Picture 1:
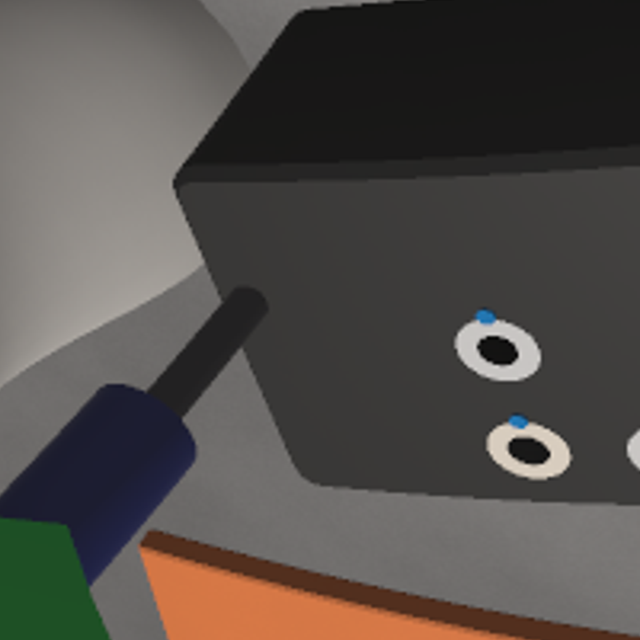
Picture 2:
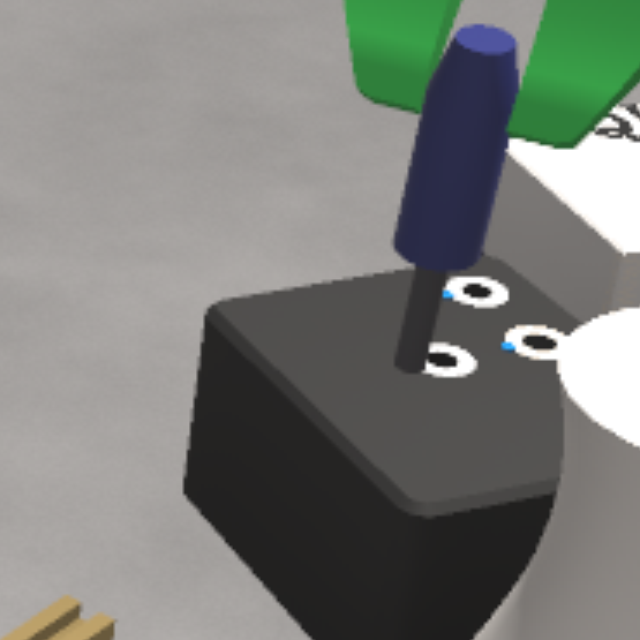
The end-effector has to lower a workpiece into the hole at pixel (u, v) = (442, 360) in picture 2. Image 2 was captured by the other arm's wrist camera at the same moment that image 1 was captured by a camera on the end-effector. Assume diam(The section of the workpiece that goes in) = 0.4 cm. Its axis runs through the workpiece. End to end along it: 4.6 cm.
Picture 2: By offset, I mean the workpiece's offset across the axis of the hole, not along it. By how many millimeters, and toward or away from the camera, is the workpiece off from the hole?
23.6 mm toward the camera.
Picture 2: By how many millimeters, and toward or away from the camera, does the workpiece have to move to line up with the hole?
23.6 mm away from the camera.
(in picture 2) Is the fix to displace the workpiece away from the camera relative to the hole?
Yes
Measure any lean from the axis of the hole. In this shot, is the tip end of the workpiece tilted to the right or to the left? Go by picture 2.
It's tilted to the left.
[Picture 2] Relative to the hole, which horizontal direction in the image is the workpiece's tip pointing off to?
Left
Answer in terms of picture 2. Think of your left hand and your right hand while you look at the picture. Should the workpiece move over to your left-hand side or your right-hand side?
It should move over to the right-hand side.
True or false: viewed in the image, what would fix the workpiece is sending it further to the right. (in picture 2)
True
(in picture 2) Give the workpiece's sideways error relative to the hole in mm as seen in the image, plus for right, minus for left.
-4.0 mm
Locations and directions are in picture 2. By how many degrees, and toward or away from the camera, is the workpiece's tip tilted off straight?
5 degrees, away from the camera.
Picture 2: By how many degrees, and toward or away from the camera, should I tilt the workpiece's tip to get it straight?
5 degrees, toward the camera.
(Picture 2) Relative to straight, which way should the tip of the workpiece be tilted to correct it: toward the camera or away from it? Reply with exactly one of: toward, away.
toward
